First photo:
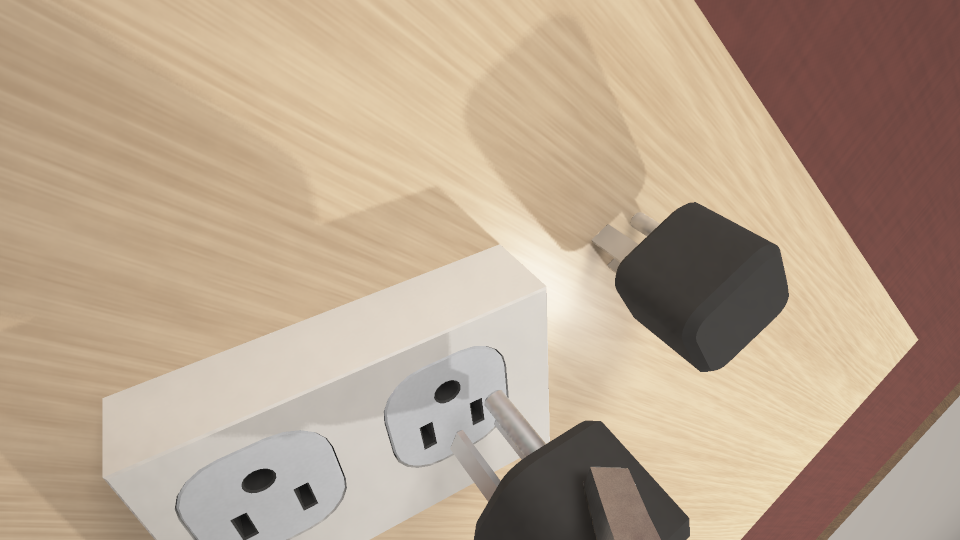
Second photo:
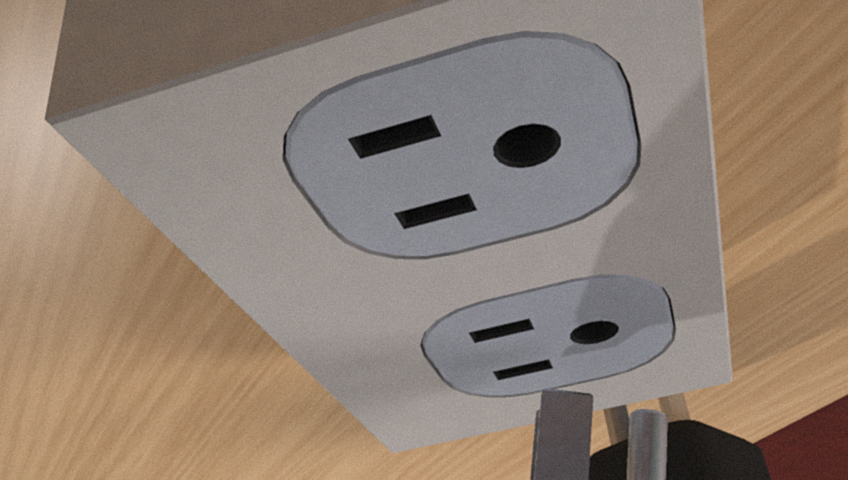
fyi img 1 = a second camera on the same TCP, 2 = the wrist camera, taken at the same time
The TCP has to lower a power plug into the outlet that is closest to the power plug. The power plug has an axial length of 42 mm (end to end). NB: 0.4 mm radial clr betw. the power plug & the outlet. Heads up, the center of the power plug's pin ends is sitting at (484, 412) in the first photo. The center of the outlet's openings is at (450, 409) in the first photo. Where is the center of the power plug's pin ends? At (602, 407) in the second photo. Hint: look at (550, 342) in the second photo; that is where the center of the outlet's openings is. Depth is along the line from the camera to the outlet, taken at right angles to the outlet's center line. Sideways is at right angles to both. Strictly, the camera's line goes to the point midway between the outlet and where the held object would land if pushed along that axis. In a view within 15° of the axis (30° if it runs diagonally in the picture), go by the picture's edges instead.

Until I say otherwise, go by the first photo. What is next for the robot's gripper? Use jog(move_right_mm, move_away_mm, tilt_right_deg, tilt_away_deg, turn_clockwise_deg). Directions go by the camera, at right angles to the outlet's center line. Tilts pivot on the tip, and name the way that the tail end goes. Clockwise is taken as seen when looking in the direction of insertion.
jog(-5.6, 3.2, -3, -17, -15)
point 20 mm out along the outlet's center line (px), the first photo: (494, 475)
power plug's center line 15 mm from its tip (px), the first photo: (528, 469)
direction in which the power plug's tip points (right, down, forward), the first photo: [-0.59, -0.64, 0.48]
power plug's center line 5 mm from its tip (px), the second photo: (600, 445)
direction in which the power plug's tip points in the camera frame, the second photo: [0.13, -0.92, 0.37]
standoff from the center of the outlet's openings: 8.5 mm
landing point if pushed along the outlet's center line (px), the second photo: (590, 348)
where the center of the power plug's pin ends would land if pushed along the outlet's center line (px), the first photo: (465, 387)
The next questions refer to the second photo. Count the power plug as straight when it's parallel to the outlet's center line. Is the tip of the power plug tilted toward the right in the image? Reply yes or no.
yes
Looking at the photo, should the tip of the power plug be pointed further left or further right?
It should be pointed further left.
